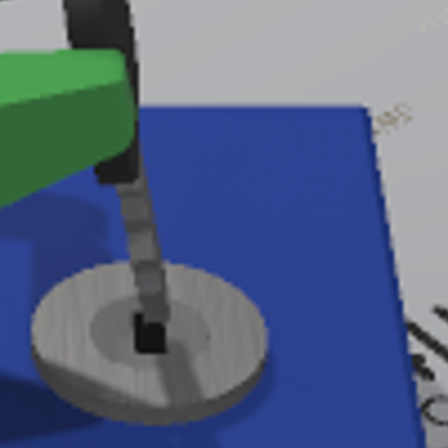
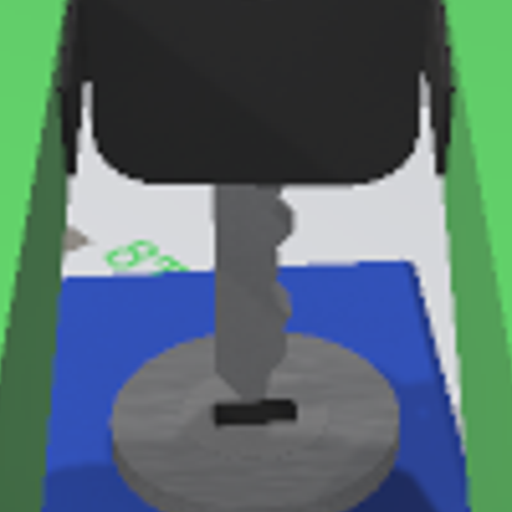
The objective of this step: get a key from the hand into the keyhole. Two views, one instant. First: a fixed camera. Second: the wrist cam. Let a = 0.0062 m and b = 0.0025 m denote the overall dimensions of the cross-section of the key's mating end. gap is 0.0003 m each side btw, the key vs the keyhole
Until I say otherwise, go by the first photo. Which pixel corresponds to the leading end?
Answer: x=157, y=316
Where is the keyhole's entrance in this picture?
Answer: x=149, y=332
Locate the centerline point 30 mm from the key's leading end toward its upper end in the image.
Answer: x=111, y=81
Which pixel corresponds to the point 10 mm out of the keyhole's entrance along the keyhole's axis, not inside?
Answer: x=155, y=254
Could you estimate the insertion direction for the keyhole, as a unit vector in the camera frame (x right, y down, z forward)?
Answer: [0.02, 0.77, 0.64]
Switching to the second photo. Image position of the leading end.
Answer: x=254, y=387
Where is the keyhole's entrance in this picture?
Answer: x=254, y=412
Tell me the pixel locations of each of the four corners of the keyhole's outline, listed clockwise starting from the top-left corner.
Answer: x=212, y=403, x=294, y=398, x=298, y=422, x=214, y=427
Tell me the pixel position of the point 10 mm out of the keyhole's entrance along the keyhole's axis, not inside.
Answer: x=252, y=311
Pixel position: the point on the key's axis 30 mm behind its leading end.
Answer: x=255, y=107
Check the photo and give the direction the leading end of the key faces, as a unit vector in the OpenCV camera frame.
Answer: [0.00, 0.79, 0.61]
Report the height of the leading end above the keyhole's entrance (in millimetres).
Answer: 2.0 mm
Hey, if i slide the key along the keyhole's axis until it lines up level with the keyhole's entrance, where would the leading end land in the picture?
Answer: x=254, y=407
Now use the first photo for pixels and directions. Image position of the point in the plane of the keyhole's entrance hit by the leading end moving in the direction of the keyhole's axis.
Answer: x=156, y=332
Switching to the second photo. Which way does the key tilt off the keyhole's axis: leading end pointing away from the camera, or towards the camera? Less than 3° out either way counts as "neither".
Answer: Away
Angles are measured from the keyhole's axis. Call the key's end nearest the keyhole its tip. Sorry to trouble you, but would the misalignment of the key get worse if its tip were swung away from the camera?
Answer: Yes
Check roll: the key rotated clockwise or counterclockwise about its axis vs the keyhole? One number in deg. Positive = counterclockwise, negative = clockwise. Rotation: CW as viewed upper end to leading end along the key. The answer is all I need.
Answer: -4
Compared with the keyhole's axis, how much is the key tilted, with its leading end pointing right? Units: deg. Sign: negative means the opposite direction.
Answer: -1
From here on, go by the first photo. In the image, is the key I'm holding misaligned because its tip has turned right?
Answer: Yes
